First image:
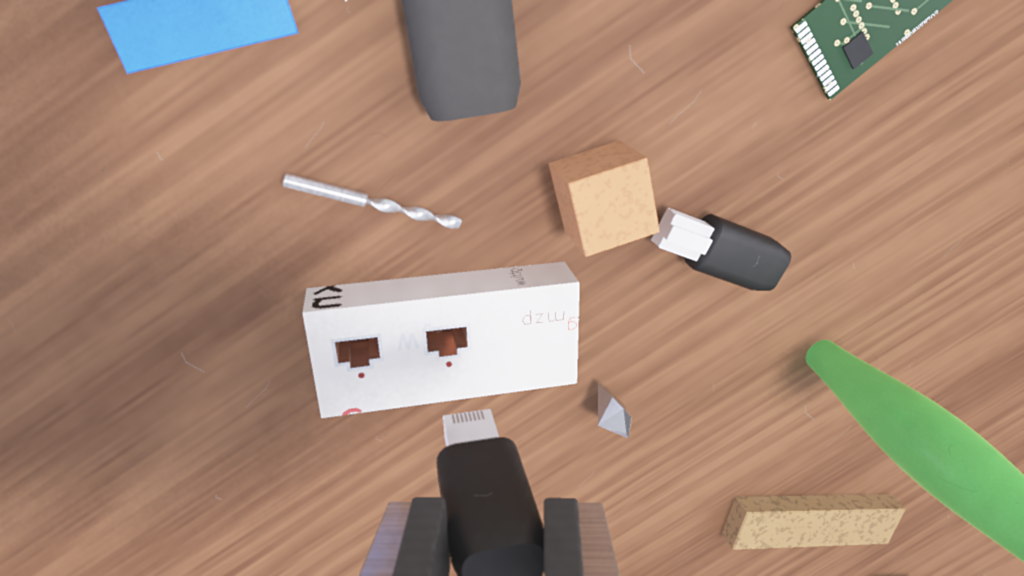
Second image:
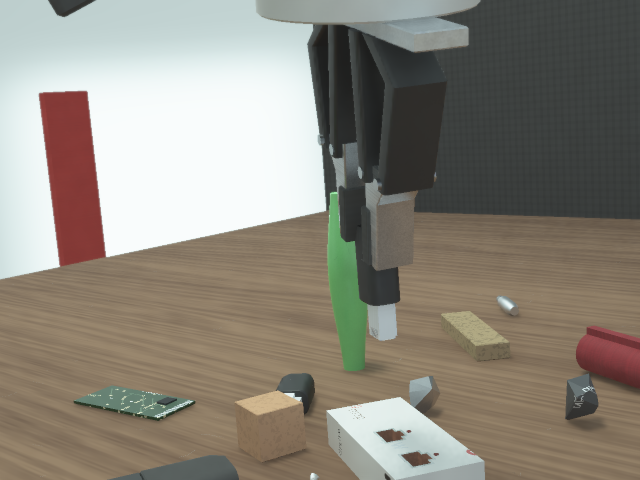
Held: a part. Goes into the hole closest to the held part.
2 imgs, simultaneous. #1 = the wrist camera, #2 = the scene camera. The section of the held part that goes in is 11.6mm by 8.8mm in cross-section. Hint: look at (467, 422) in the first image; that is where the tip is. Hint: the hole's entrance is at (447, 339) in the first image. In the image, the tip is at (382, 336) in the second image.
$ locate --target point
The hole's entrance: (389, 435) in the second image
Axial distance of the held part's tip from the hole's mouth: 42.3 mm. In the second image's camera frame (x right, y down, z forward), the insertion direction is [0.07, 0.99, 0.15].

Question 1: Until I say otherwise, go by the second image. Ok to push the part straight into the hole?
Yes. It's lined up and straight, so push it straight in.
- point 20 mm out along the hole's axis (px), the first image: (455, 375)
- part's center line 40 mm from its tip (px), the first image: (498, 547)
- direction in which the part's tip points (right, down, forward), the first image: [-0.21, -0.41, 0.89]
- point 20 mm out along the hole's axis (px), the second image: (386, 389)
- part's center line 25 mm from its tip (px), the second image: (377, 276)
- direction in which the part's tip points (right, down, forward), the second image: [0.08, 0.98, 0.15]
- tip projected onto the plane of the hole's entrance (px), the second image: (388, 435)
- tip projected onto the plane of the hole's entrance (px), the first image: (447, 338)
